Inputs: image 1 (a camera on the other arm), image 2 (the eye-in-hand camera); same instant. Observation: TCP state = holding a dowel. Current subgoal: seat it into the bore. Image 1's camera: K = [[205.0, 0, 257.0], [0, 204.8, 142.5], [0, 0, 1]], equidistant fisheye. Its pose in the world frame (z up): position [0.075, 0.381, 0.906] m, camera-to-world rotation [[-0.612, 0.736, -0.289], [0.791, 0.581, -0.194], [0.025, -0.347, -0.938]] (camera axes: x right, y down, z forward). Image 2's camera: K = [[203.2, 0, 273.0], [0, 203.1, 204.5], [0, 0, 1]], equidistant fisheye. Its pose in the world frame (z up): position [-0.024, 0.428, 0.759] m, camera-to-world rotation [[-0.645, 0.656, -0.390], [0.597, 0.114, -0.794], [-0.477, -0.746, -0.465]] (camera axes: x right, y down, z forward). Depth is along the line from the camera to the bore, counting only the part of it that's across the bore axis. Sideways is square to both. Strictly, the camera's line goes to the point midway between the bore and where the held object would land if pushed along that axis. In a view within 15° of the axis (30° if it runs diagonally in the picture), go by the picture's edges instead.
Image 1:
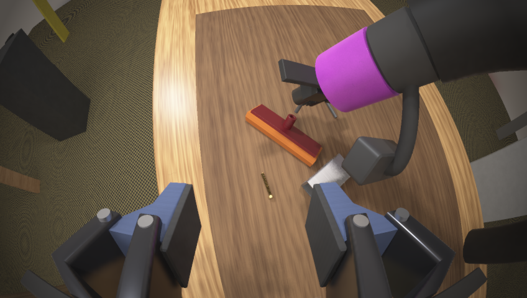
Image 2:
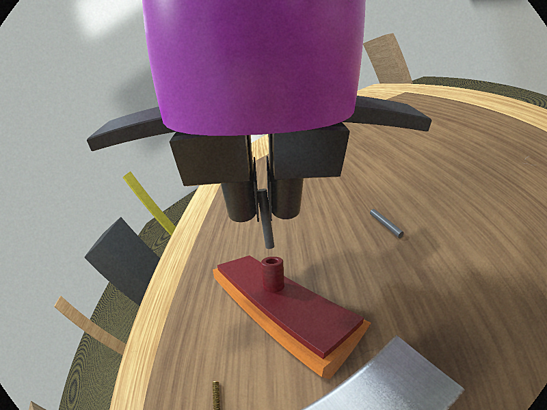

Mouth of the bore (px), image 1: [292, 116]
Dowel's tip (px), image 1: [296, 112]
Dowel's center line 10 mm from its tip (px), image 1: [299, 106]
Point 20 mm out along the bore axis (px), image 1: [300, 103]
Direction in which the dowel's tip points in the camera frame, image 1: [-0.33, 0.59, 0.74]
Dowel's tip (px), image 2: [270, 246]
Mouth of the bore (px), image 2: [272, 260]
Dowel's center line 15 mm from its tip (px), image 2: [265, 219]
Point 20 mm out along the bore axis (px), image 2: [269, 224]
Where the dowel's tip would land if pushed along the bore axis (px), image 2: [271, 262]
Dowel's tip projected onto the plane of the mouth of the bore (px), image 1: [292, 117]
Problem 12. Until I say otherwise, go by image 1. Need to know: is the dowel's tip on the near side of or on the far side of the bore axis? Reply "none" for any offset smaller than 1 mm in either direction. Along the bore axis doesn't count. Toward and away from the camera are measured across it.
Near side
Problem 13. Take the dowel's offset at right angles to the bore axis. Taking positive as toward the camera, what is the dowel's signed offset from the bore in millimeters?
+1.5 mm
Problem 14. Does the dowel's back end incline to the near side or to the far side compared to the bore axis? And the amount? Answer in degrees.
7.8° to the near side
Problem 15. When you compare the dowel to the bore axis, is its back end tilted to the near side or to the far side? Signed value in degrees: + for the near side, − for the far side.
7.8
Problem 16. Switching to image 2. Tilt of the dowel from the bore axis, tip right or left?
Right
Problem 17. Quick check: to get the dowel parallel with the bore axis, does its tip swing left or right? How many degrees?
4.2° left
